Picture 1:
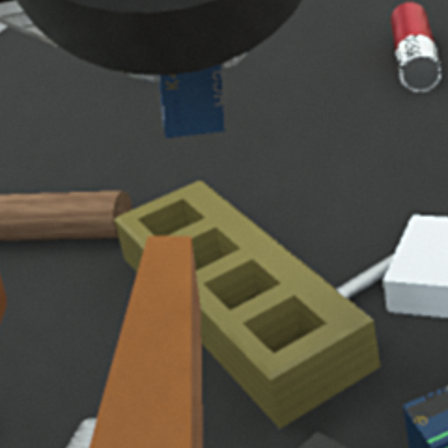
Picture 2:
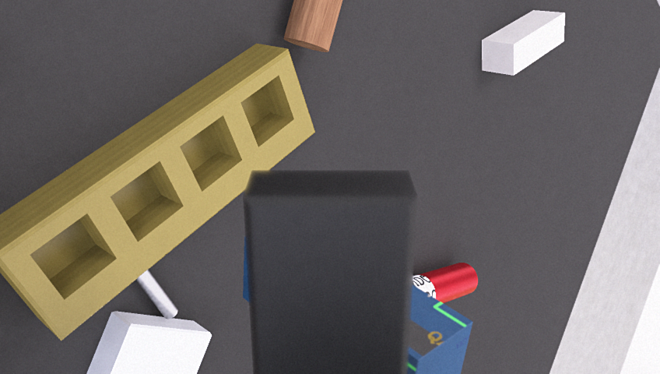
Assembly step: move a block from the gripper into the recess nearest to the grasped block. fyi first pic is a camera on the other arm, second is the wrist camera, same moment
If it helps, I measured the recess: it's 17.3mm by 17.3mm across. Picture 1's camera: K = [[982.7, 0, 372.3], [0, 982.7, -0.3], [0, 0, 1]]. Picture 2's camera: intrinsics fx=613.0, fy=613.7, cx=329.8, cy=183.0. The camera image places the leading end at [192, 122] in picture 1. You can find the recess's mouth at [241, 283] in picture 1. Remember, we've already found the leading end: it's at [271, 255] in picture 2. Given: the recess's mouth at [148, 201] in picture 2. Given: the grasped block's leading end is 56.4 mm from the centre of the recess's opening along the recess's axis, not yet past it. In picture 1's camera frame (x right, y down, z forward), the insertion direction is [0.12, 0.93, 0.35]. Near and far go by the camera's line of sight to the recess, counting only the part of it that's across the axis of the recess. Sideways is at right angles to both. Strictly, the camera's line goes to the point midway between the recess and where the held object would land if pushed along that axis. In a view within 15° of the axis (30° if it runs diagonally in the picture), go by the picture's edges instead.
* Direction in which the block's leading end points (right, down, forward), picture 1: [0.00, 0.94, 0.35]
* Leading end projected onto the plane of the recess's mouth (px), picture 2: [141, 189]
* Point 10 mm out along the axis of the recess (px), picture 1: [236, 255]
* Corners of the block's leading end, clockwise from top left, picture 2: [244, 236], [300, 215], [295, 272], [242, 297]
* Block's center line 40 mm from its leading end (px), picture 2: [408, 353]
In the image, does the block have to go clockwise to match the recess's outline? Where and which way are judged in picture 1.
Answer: No.
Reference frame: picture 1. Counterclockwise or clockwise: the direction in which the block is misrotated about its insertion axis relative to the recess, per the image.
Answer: clockwise
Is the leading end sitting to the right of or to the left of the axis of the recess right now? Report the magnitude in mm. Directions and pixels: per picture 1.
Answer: Left, 4.4 mm
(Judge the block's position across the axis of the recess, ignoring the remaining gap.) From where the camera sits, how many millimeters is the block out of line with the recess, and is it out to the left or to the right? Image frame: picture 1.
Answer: 4.4 mm, to the left
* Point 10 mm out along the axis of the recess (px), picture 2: [167, 211]
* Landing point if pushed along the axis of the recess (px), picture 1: [227, 290]
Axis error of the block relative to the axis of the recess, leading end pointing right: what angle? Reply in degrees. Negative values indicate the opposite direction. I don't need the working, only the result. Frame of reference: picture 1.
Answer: -7
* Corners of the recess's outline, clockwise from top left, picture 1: [202, 283], [252, 258], [281, 283], [229, 310]
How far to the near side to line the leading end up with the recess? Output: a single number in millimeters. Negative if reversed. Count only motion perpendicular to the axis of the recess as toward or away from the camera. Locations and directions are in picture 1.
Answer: -1.8
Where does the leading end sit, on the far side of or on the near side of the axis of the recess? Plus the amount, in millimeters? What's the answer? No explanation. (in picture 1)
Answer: Near side, 1.8 mm
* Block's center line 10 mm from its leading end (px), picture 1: [190, 89]
